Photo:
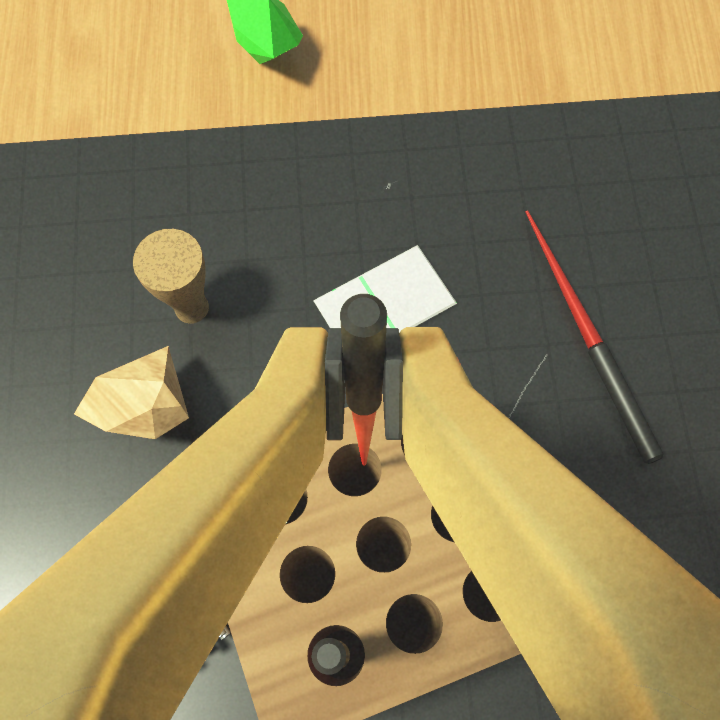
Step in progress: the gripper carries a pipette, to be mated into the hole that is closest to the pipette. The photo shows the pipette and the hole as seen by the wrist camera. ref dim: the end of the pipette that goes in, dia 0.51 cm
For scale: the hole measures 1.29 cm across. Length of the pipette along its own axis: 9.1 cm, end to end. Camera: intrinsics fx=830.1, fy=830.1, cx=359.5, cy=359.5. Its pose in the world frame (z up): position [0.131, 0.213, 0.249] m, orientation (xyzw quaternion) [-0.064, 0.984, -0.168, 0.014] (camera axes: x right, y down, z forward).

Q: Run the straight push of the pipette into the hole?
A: Yes. It's lined up and straight, so slide it straight in.
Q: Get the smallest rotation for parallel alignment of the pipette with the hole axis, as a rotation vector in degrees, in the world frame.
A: [0, 0, 0]
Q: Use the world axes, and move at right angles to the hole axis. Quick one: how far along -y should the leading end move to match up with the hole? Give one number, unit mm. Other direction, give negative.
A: -0.6
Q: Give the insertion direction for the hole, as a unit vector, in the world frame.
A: [0.00, 0.00, -1.00]
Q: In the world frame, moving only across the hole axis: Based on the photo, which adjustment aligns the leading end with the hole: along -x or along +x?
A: +x
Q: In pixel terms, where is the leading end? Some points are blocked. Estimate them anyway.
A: (364, 463)
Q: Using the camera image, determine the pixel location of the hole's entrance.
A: (354, 469)
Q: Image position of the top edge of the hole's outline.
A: (354, 443)
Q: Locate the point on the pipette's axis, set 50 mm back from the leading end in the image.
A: (364, 402)
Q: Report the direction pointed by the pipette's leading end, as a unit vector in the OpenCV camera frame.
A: [0.01, 0.33, 0.94]
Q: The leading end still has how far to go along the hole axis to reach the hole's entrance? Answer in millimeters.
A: Hard to tell when looking along the axis: probably 0 to 12 mm. A side view would help.
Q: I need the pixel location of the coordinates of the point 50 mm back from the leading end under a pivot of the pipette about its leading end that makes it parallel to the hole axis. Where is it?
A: (364, 402)
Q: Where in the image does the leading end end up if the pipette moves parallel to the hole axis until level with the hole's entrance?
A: (364, 468)
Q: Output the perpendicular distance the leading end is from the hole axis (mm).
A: 2.3 mm
